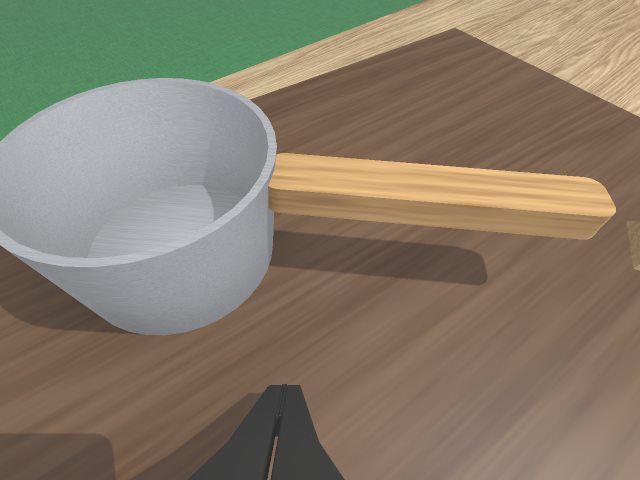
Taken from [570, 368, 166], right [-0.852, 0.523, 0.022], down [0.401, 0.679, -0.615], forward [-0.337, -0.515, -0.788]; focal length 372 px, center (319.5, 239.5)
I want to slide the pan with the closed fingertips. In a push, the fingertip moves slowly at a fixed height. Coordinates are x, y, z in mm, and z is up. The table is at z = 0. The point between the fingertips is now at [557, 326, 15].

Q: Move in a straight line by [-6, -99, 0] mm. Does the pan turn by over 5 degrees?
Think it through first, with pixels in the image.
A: The push goes from [284, 392] to [207, 220].
In the image, it goes mostly up.
The center of mass is at [185, 216]. Projected to the push's height, it's at [192, 233].
The push's line passes right of the center of mass.
Pushing up, right of the center of mass, turns it counterclockwise.
Answer: Yes

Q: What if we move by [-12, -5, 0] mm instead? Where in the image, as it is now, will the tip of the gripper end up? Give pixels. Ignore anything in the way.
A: [304, 365]

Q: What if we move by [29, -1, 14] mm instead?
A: [204, 424]
